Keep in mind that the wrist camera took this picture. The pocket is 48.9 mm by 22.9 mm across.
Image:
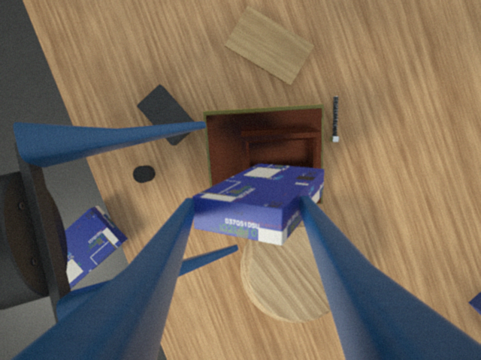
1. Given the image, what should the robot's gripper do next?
Tilt the grasped block's tail end 25° to the right, pivoting on its tip. Turn it 2° anticlockwise, as seen from its tail end. Shift the grasped block 2.8 mm toward the top of the picture. Then guide it straight in.
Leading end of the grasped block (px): (290,178)
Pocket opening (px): (281,156)
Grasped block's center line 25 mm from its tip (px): (276,188)
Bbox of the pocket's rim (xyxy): [248, 139, 313, 172]
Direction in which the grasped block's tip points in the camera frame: [0.44, -0.23, 0.87]
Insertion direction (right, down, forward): [0.02, -0.29, 0.96]

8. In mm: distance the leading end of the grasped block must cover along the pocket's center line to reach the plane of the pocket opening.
Can't tell exactly from nearly end-on: probably 43 to 69 mm. A side view would help.
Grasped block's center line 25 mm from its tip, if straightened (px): (296,191)
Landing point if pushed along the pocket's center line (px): (281,160)
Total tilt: 25°
